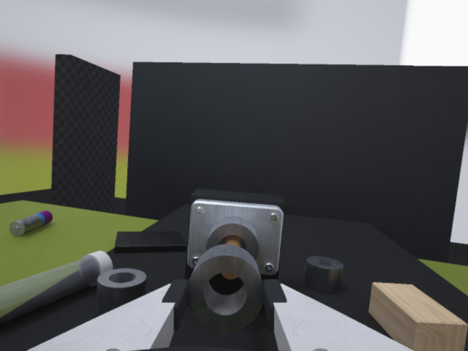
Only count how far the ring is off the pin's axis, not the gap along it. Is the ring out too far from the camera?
Yes
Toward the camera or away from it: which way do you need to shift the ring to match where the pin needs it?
Toward
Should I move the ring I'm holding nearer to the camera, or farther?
I should move it nearer.
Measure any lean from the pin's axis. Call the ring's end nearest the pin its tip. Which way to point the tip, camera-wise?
Toward the camera.
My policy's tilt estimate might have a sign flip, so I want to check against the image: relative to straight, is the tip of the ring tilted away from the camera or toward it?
The tip is tilted away from the camera.
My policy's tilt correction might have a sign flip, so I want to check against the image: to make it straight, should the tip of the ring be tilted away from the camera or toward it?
The tip should be tilted toward the camera.
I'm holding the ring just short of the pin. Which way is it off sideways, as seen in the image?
Left.
